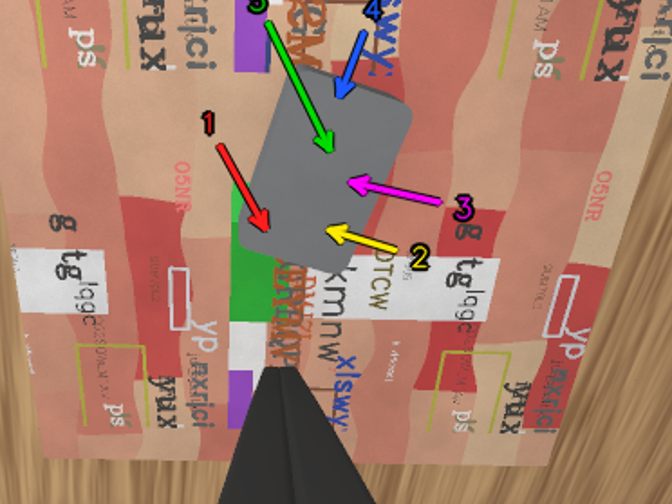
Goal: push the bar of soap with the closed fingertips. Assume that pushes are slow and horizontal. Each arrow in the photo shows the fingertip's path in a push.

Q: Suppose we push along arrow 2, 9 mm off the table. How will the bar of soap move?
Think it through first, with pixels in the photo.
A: The push goes from (395, 250) to (329, 230).
In the photo, it goes mostly left.
The center of mass is at (318, 172).
The push's line passes below the center of mass.
Pushing left, below the center of mass, turns it clockwise.
Answer: It slides, and turns clockwise by about 15° (seen from above).
